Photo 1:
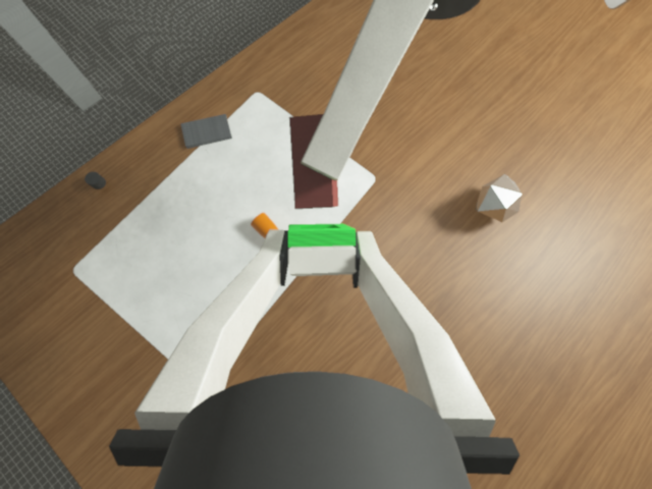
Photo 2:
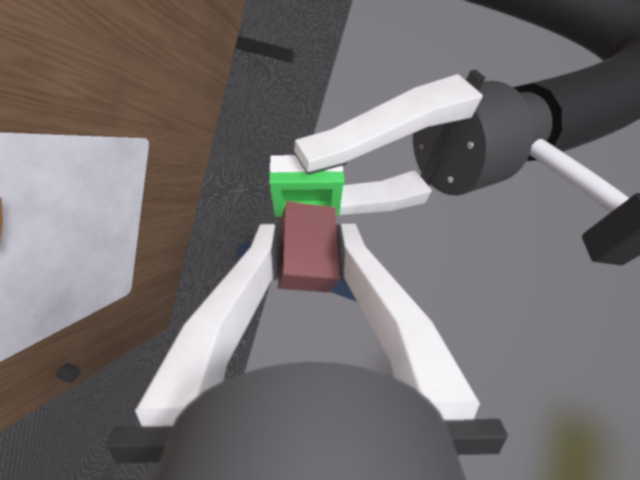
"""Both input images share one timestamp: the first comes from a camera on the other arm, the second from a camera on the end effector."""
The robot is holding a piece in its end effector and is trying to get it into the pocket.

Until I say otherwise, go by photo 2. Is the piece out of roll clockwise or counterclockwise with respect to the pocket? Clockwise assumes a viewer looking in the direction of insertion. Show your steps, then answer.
Across its tip, its midline runs from (282, 210) to (331, 216)
Matched to the pocket, that would run from (282, 213) to (332, 213)
So it's rolled about 13° clockwise
So: Clockwise
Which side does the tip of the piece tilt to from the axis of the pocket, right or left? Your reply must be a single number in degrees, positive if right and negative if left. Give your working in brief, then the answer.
Tip at (307, 213)
30 mm back along its center line: (307, 256)
If it were straight, that would be at (308, 255)
The difference has a component of 0.5 px left
At about 1.73 px/mm, that's 0.5 / 1.73 = 0.3 mm
Its tail end leans asin(0.3 / 30) = 1° that way, so its tip points right
So: 1
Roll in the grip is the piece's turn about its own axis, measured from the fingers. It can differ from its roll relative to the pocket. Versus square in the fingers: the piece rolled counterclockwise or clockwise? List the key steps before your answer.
Across its tip, its midline runs from (282, 210) to (331, 216)
Square in the fingers, that would run from (282, 213) to (332, 213)
So it's rolled about 13° clockwise
So: Clockwise
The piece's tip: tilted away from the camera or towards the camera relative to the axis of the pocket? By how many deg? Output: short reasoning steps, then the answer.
If it were straight, the piece would be seen about 53° from end-on
It's seen about 56° from end-on
Its tail end leans 56 - 53 = 3° away from the camera, so its tip points towards the camera
So: 3° towards
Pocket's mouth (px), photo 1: (318, 226)
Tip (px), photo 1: (318, 207)
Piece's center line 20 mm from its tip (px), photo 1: (316, 172)
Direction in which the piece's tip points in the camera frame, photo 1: [0.05, 0.99, 0.11]
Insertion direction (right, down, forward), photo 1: [0.01, 0.99, 0.11]
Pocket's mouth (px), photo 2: (307, 200)
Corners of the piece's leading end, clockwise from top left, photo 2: (285, 200), (335, 207), (326, 224), (280, 219)
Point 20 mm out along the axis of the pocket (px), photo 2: (307, 225)
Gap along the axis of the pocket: 10.5 mm
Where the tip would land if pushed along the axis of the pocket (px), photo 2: (307, 200)
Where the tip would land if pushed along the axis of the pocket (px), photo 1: (318, 226)
